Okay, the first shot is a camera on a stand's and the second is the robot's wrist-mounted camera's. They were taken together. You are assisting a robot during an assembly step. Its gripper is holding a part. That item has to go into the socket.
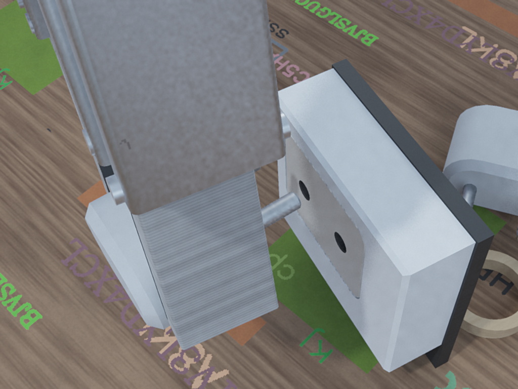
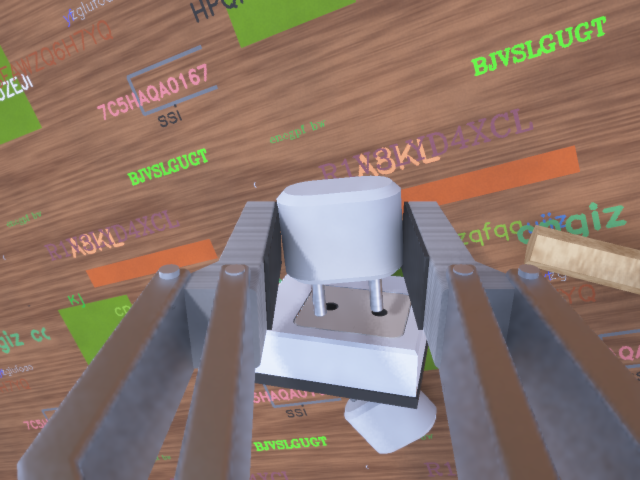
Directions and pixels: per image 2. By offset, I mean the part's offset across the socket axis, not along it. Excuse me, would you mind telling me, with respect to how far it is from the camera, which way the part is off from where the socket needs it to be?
Too near the camera

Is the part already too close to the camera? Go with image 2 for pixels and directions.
Yes

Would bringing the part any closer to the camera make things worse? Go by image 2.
Yes

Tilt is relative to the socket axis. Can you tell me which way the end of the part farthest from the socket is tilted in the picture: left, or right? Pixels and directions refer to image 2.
Left

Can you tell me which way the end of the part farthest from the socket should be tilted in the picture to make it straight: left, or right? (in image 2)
Right

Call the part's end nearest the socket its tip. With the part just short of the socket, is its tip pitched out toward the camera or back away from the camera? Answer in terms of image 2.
Out toward the camera

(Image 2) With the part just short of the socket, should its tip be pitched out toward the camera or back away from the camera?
Back away from the camera

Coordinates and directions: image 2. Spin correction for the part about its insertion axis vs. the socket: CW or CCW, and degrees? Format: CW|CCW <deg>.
CW 16

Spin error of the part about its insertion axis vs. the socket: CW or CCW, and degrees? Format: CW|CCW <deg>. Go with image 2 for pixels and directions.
CCW 16

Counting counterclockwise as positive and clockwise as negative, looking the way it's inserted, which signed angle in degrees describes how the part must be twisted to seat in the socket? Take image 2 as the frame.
-16°

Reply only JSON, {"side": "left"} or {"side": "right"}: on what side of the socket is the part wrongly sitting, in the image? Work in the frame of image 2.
{"side": "left"}

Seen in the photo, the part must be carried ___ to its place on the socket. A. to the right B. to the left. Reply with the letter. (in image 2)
A

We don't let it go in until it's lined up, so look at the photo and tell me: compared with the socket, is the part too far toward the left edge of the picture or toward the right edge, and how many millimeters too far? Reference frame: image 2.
Toward the left edge, 2 mm
